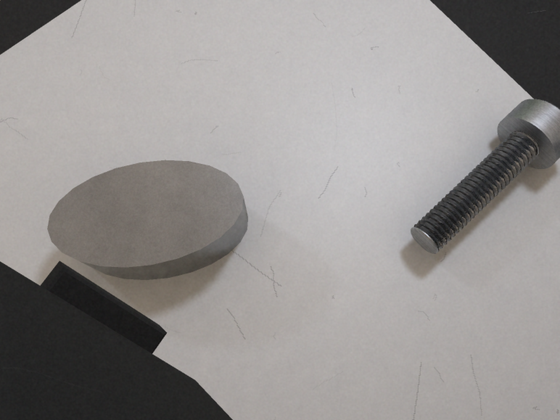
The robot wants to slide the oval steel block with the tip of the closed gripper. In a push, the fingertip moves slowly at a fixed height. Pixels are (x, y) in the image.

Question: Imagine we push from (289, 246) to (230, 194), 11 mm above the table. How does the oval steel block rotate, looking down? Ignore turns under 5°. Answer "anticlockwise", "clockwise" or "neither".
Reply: anticlockwise
